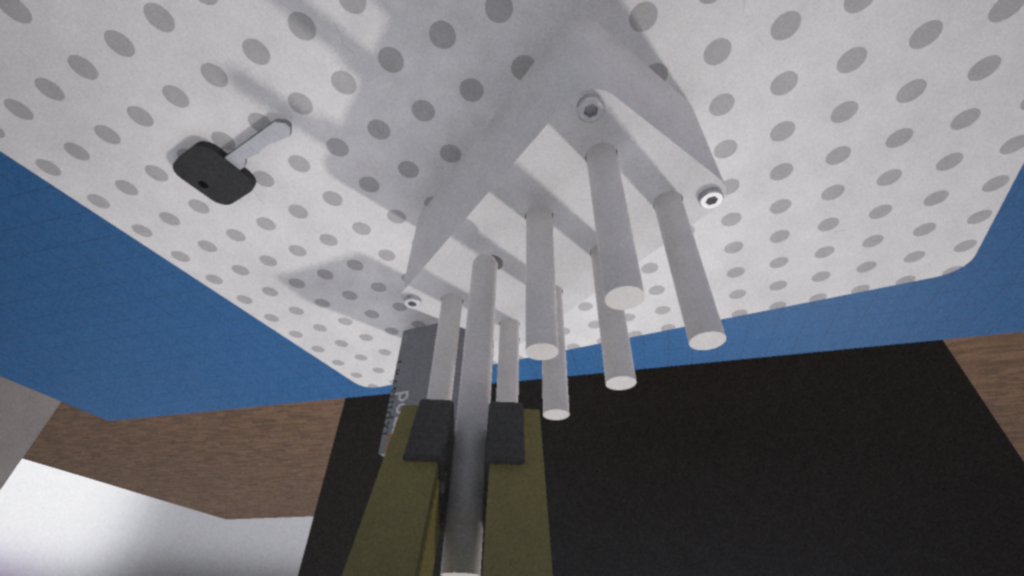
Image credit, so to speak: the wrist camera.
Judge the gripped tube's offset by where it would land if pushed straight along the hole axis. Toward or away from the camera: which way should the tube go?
Away from the camera

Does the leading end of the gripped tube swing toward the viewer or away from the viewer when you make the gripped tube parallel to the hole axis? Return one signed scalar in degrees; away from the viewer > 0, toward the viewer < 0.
0

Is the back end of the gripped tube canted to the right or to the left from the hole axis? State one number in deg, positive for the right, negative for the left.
0
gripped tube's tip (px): (485, 256)
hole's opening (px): (490, 263)
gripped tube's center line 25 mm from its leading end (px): (480, 319)
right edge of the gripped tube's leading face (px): (491, 257)
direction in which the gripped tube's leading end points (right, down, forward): [0.02, -0.78, 0.62]

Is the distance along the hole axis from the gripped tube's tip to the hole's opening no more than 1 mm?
no
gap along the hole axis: 6.1 mm
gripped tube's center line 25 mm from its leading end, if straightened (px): (480, 319)
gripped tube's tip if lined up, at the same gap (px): (489, 276)
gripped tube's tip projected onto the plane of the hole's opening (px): (486, 243)
